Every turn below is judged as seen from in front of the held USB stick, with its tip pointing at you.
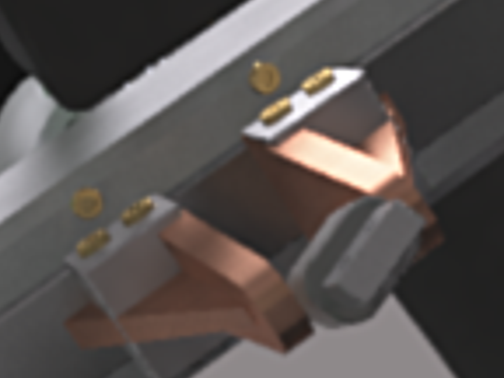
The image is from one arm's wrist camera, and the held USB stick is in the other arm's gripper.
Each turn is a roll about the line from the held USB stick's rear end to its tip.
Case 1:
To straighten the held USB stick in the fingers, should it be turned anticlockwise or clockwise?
Clockwise
